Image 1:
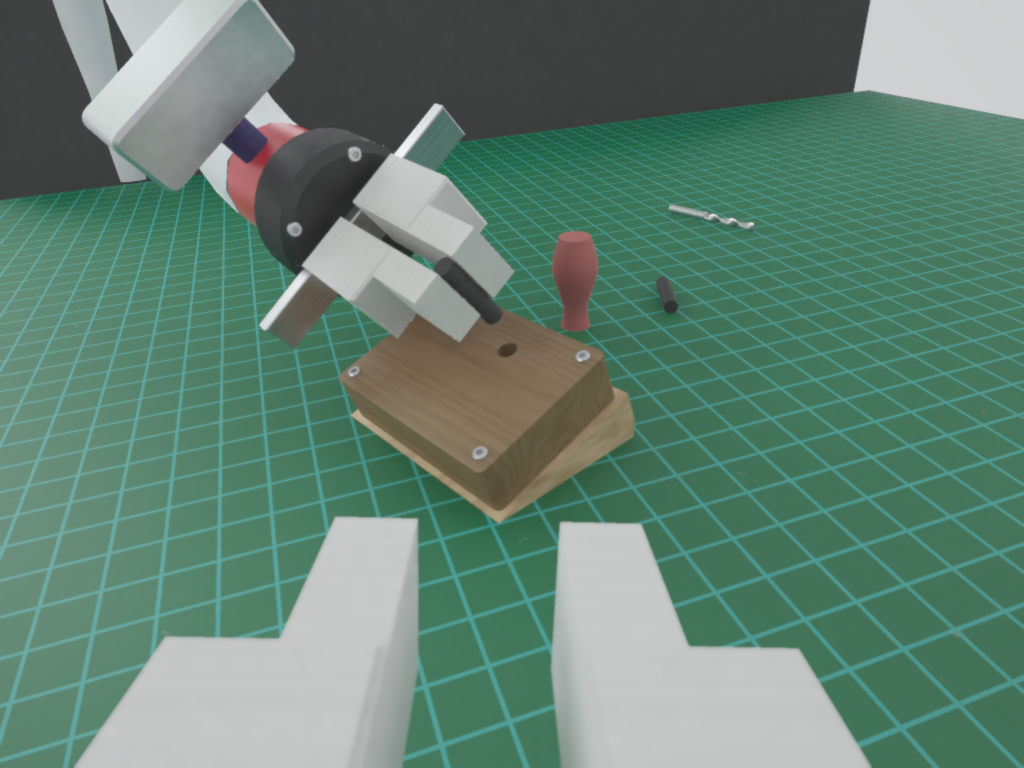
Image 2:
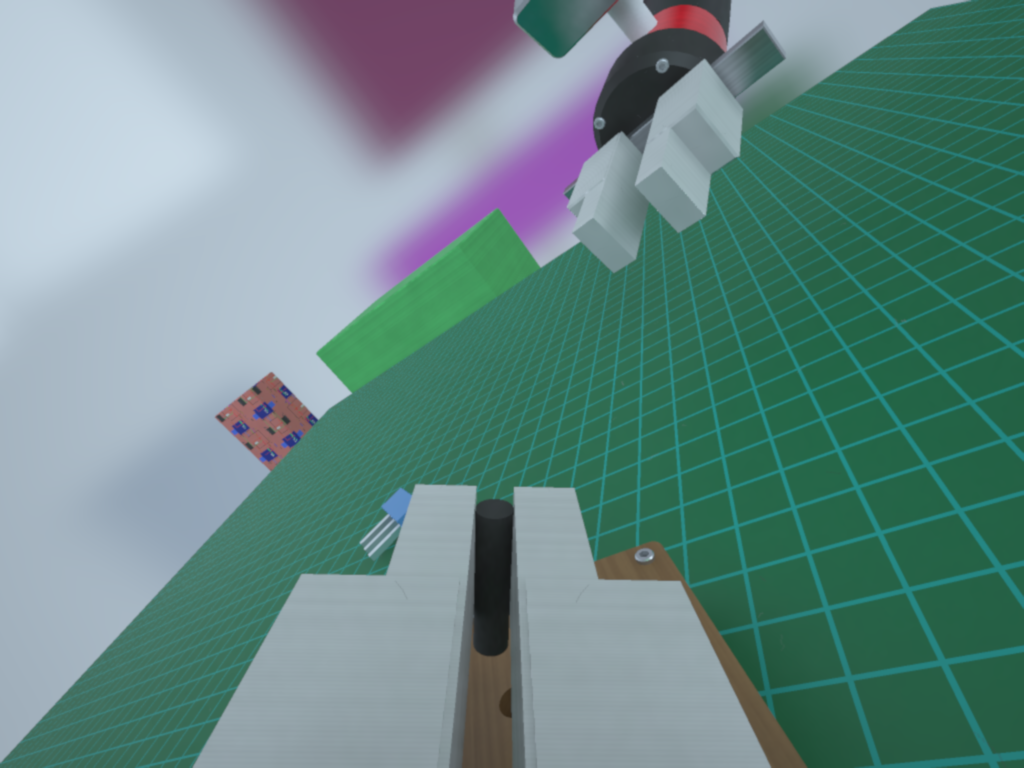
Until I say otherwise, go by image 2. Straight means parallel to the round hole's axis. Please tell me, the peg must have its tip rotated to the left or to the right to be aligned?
To the right.
